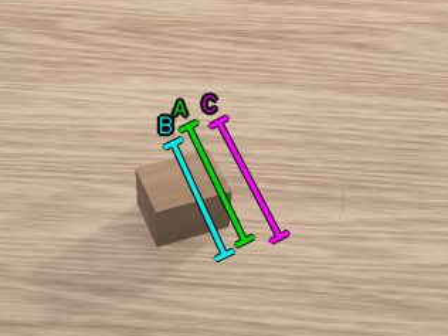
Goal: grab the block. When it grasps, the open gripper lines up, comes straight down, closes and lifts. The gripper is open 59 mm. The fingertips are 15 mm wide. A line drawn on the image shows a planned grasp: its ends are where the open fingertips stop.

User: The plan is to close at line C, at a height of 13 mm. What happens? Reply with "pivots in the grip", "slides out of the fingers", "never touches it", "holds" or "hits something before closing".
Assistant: never touches it
